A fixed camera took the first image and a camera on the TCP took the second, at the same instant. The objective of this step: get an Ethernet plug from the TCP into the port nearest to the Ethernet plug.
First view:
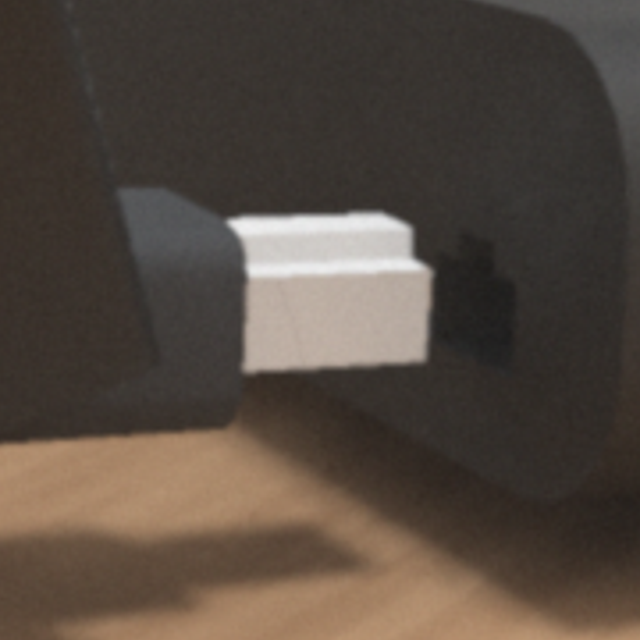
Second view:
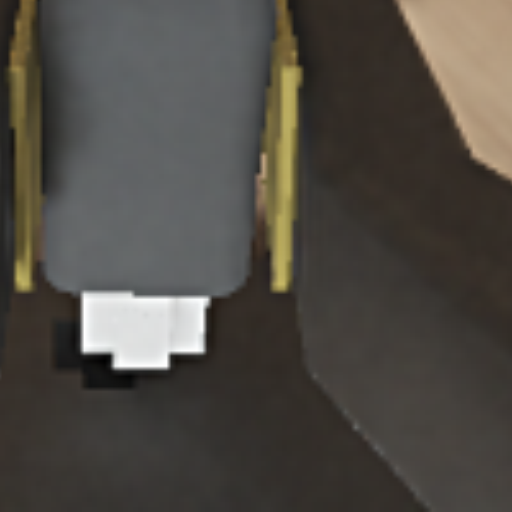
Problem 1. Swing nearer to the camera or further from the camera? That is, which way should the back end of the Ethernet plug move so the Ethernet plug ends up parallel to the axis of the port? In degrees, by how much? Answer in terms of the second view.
1° further
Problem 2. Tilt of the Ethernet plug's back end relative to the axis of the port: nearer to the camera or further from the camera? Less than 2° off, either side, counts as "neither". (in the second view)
neither
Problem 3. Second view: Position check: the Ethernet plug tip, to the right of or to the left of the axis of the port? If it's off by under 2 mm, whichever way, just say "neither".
Right
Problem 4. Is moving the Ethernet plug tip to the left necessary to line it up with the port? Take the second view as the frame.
Yes
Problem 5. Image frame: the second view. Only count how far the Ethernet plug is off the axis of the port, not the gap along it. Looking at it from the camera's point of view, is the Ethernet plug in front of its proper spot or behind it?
front
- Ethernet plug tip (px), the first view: (395, 296)
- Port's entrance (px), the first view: (473, 313)
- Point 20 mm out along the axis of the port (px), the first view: (215, 334)
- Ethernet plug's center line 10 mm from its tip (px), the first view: (266, 302)
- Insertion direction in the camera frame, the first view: [0.87, -0.06, 0.49]
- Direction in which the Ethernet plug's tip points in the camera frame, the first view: [0.89, -0.04, 0.46]
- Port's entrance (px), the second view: (110, 345)
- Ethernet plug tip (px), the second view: (141, 326)
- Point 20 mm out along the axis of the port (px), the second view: (106, 228)
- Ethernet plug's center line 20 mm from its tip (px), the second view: (147, 207)
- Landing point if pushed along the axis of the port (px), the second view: (141, 352)
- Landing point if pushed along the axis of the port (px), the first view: (453, 292)
